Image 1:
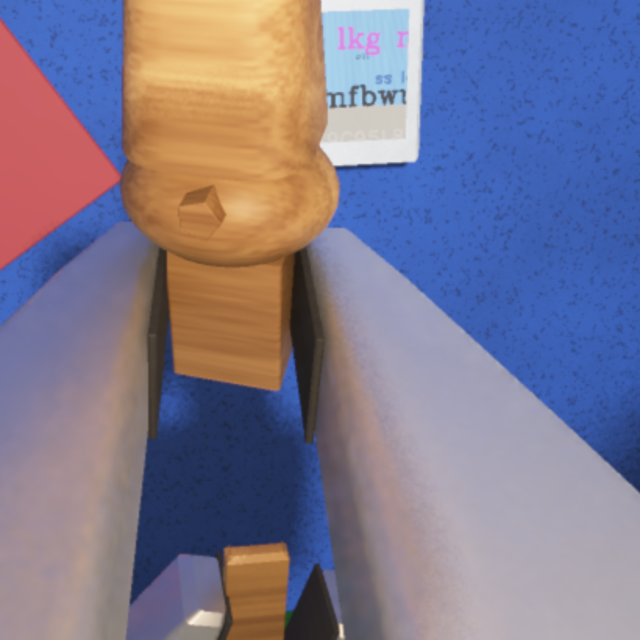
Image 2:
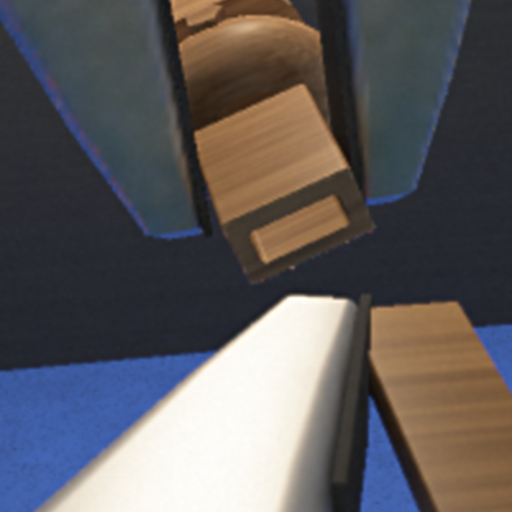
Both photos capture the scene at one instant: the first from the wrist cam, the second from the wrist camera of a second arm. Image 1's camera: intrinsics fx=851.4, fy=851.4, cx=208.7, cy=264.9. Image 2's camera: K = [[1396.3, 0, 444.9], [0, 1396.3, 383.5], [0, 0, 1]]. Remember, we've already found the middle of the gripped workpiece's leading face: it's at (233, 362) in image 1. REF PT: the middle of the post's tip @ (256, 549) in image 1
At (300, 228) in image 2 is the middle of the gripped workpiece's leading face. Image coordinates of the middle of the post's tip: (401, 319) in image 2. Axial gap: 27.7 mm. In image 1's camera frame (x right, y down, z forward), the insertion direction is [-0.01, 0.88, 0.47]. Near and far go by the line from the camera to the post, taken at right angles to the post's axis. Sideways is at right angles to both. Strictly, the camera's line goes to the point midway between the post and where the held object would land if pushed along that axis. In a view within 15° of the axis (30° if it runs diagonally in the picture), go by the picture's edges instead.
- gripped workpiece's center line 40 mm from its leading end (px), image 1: (224, 48)
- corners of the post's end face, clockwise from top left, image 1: (226, 545), (283, 540), (287, 554), (228, 559)
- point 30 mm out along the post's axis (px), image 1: (265, 364)
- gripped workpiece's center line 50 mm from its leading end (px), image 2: (207, 18)
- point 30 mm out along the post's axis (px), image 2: (329, 177)
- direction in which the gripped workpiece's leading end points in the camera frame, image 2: [0.30, 0.59, -0.75]
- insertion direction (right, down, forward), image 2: [0.25, 0.48, -0.84]
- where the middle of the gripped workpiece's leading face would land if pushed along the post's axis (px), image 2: (359, 369)
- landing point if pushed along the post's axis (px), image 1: (228, 529)

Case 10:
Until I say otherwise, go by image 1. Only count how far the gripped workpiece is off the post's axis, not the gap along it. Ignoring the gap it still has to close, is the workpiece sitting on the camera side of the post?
No

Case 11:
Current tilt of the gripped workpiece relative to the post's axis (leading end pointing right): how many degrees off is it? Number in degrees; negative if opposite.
2

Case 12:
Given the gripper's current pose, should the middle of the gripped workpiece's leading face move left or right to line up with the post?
right

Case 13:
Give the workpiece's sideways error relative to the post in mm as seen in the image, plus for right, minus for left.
-3.9 mm

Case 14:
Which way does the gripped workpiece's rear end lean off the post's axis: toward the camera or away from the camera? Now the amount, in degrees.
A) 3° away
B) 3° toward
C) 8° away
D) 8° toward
D

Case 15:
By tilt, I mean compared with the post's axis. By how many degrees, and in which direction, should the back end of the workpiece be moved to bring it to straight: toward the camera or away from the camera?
8°, away from the camera

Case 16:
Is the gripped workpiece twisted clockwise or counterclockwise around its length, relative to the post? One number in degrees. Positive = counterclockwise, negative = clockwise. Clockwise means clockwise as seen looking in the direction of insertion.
-23

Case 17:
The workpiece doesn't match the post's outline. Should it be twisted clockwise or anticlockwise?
anticlockwise

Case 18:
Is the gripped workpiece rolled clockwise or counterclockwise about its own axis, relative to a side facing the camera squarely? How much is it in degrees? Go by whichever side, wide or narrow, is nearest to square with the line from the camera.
clockwise, 16°

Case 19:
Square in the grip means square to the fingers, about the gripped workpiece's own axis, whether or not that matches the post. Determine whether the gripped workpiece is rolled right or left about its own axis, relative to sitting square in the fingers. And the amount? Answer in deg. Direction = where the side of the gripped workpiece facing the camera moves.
left, 15°

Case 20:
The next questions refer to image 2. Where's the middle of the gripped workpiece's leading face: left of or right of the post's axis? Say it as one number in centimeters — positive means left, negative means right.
0.45
